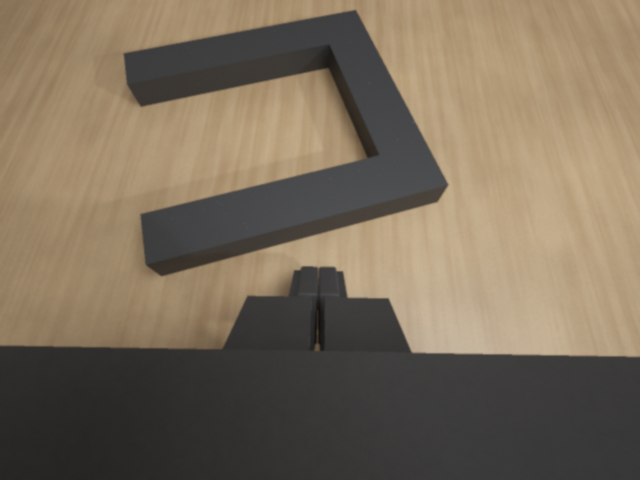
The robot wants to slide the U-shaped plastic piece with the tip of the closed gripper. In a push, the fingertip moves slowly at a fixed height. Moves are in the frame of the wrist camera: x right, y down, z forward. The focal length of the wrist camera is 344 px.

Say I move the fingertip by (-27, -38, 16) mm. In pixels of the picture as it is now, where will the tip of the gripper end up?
(256, 194)

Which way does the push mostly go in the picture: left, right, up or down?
up

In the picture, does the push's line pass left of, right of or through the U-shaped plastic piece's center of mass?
Left of it

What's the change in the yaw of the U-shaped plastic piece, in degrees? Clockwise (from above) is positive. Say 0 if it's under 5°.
13
